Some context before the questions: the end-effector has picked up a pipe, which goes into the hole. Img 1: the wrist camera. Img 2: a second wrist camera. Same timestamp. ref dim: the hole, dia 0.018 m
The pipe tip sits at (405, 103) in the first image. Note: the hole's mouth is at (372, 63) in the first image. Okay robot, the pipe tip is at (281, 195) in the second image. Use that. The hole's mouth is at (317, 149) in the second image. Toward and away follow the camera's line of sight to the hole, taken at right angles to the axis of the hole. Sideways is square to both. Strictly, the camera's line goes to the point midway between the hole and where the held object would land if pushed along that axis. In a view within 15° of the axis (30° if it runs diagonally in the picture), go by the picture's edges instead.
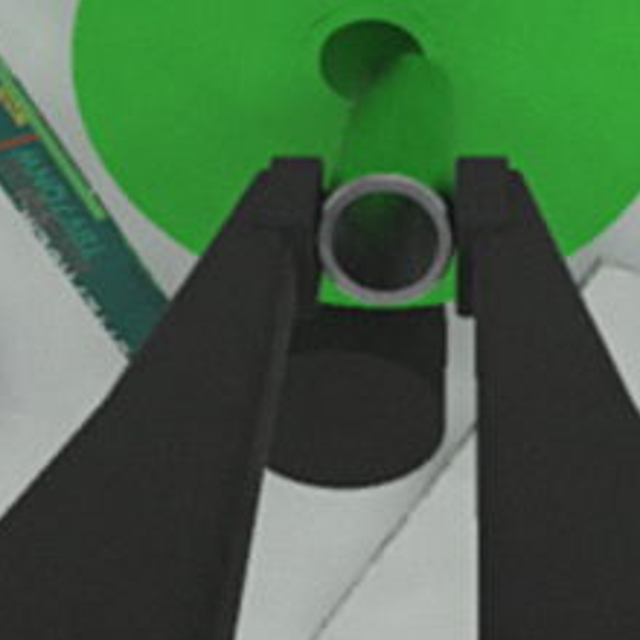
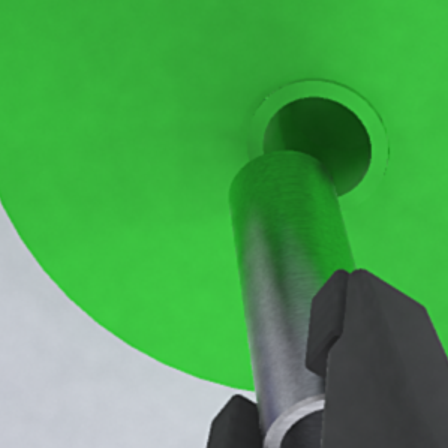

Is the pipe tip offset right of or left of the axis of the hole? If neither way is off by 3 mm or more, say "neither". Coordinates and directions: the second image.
neither
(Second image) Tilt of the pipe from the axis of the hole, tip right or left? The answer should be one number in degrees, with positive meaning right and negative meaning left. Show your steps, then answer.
Tip at (281, 195)
30 mm back along its center line: (306, 317)
If it were straight, that would be at (239, 281)
The difference has a component of 77.2 px right
At about 7.3 px/mm, that's 77.2 / 7.3 = 10.6 mm
Its back end leans asin(10.6 / 30) = 21° that way, so its tip points left
So: -21
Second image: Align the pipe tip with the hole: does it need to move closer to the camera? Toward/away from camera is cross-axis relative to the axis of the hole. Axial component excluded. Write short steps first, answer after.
The second image: tip at (281, 195), hole at (317, 149)
The first image: tip at (405, 103), hole at (372, 63)
Let g be the gap along the axis, d the offset away from the second image's camera, and s the offset to the right in the second image
s ≈ -1.8 mm
In the second image it looks 9.0 mm out along the axis: 0.39 g + 0.92 d + 0.01 s = 9.0
In the first image it looks 6.1 mm out along the axis: 0.6 g - 0.24 d - 0.76 s = 6.1
Solving: g = 10.1 mm, d = 5.5 mm
So: Yes
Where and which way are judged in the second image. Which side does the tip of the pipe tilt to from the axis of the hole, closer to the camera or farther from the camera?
Closer
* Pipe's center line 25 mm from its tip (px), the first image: (397, 157)
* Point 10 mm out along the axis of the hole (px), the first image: (369, 100)
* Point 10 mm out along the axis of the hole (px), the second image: (306, 171)
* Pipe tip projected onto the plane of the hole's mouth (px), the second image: (293, 172)
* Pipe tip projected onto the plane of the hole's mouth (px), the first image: (407, 66)
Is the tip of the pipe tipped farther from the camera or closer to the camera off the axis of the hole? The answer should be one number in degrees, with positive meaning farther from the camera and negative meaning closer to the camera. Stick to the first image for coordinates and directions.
+21
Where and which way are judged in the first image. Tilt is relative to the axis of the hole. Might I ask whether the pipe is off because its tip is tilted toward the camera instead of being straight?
No
